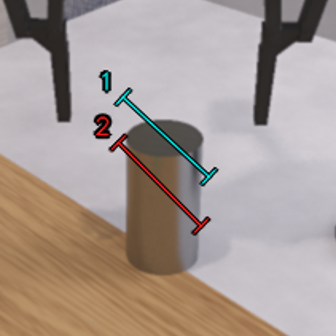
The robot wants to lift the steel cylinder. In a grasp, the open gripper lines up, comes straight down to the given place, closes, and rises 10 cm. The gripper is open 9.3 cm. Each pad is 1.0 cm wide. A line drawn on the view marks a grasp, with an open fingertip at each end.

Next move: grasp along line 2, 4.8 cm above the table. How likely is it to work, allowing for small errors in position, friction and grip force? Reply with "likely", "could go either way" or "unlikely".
likely
